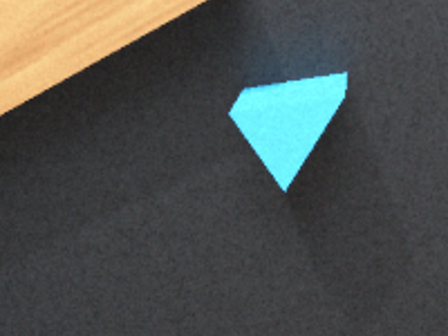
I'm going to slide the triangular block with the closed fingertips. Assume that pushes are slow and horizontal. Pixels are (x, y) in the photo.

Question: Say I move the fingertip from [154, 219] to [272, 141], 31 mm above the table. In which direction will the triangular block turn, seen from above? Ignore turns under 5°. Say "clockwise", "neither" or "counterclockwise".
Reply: neither
